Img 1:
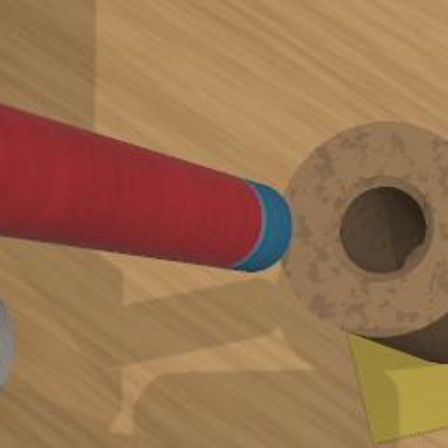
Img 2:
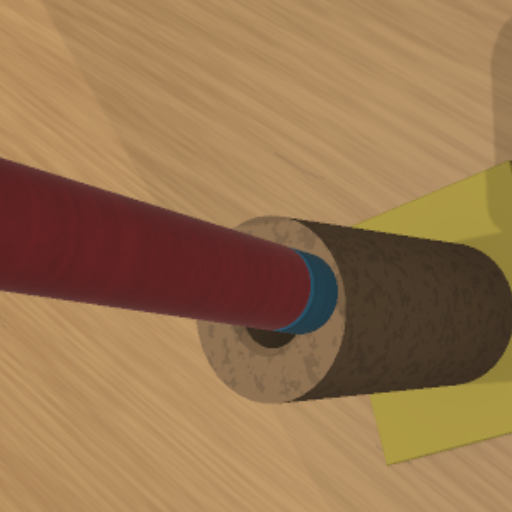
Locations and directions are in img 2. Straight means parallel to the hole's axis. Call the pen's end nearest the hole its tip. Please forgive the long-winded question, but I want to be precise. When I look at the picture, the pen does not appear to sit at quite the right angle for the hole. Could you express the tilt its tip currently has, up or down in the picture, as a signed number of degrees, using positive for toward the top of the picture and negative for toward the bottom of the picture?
-4°

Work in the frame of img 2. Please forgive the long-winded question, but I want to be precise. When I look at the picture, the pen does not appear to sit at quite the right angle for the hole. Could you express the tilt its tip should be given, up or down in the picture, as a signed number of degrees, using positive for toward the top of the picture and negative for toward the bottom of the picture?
+4°

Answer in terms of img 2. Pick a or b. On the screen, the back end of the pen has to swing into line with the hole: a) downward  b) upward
a

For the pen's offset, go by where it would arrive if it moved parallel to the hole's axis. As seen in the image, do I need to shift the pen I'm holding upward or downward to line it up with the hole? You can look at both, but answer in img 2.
downward

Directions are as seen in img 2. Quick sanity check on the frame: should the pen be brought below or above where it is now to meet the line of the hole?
Below

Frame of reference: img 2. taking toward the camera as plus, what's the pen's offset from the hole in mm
+13.2 mm

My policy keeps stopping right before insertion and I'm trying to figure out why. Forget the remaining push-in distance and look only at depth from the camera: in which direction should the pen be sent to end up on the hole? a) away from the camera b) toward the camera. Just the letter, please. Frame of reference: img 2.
a

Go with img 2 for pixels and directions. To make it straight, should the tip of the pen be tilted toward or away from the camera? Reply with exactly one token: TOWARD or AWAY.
TOWARD

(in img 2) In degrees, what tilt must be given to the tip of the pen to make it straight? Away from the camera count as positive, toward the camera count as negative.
-8°

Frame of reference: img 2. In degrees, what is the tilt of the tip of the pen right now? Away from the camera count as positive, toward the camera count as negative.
+8°
